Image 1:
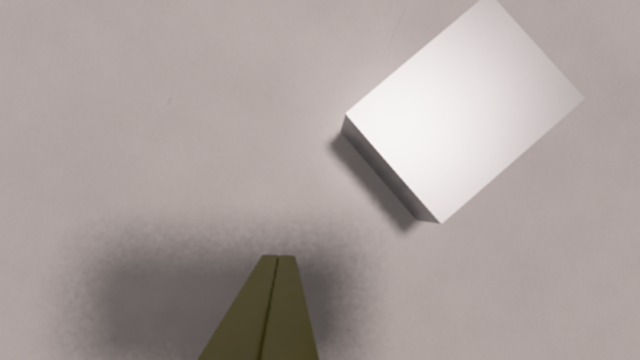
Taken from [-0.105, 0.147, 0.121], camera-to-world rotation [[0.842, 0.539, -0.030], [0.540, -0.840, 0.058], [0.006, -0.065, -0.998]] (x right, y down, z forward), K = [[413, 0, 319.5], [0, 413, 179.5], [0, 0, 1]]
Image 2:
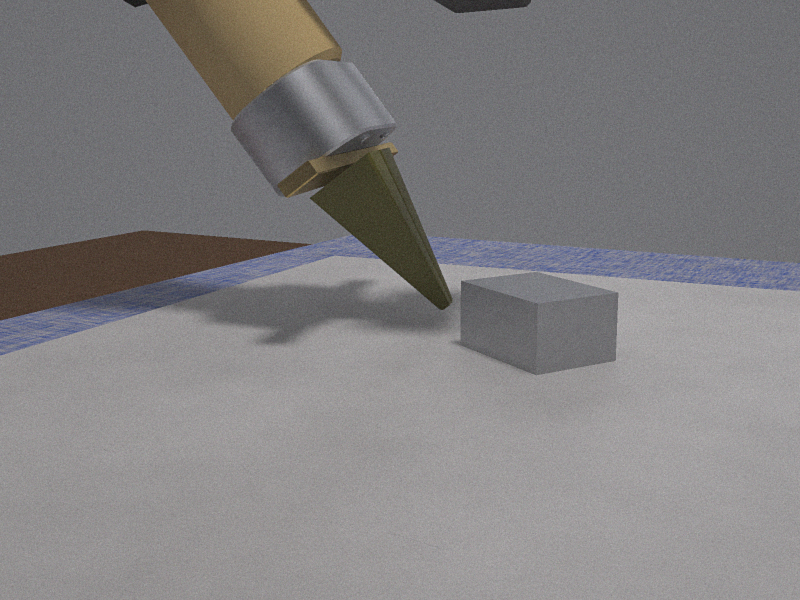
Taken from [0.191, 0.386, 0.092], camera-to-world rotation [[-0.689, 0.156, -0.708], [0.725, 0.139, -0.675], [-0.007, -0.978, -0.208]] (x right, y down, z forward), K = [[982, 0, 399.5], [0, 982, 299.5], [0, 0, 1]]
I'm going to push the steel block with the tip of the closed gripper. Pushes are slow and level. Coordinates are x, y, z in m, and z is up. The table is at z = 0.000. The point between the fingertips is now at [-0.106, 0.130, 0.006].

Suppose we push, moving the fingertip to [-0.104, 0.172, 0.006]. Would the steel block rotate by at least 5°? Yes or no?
Yes

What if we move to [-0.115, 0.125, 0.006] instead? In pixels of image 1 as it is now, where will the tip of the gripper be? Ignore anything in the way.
[242, 253]
